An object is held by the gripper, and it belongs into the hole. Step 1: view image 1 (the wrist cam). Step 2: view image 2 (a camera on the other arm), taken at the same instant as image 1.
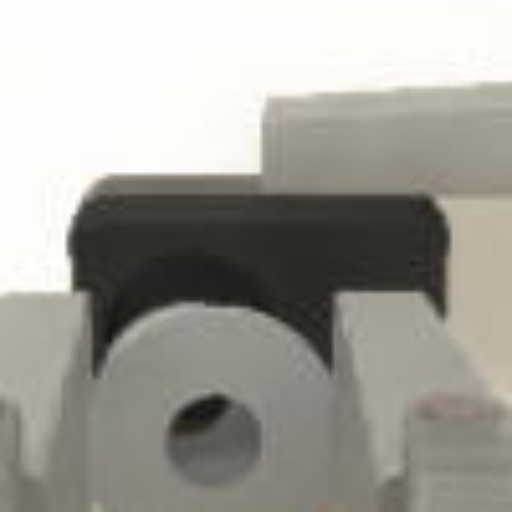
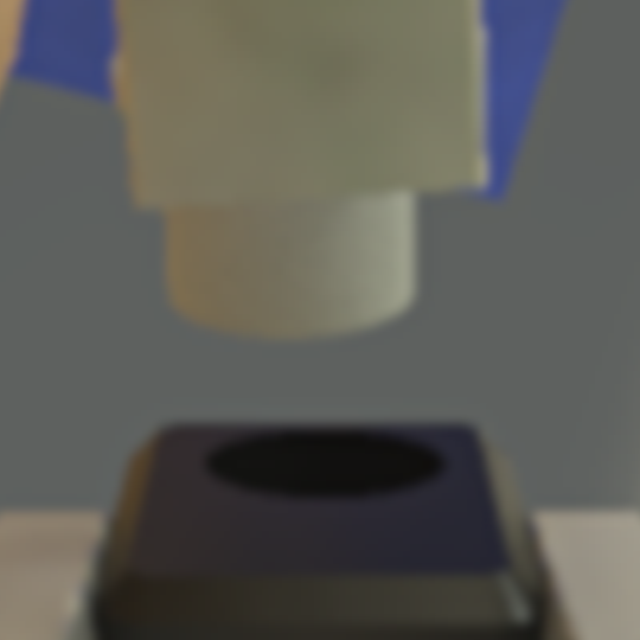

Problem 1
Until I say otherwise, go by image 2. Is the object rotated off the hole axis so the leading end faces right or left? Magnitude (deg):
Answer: 0.5 deg right

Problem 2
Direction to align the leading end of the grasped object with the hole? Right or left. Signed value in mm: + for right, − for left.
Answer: 2.5

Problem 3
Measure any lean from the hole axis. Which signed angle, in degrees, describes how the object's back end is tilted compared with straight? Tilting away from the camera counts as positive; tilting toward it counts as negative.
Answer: -9.0°

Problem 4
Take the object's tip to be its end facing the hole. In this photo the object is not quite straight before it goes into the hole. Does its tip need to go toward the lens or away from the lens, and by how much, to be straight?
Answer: Toward the lens, 9.0°

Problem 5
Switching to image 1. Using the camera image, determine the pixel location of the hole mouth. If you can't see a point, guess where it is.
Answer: [190, 337]

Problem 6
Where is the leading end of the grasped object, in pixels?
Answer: [187, 392]

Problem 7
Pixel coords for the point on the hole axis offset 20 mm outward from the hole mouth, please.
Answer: [187, 387]

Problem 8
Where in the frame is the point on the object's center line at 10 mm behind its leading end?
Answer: [203, 422]

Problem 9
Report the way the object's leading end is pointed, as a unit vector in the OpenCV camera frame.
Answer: [-0.15, -0.29, 0.94]

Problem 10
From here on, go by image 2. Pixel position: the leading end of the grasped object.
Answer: [290, 290]

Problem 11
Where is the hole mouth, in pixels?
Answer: [324, 461]

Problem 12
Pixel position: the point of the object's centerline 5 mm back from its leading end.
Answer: [289, 222]

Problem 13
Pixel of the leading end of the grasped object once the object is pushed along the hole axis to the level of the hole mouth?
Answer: [291, 461]

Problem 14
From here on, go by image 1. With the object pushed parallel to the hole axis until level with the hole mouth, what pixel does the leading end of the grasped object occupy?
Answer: [189, 360]

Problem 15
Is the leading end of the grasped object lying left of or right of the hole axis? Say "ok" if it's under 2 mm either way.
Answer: ok
